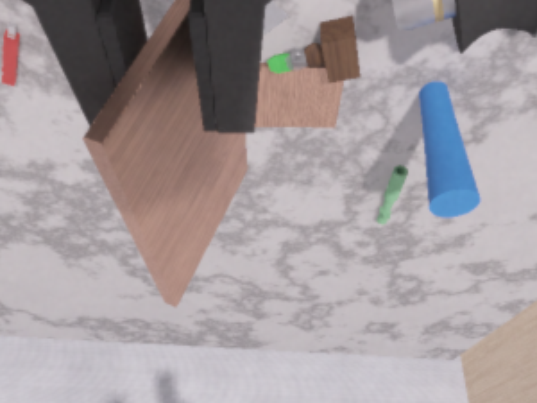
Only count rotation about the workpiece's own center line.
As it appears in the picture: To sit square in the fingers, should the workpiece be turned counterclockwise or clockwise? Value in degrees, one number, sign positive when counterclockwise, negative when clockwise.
23.0
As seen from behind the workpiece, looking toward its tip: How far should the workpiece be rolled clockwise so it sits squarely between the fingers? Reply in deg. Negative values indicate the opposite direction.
-23.0
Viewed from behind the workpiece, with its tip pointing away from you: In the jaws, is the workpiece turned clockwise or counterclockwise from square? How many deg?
23.0° clockwise
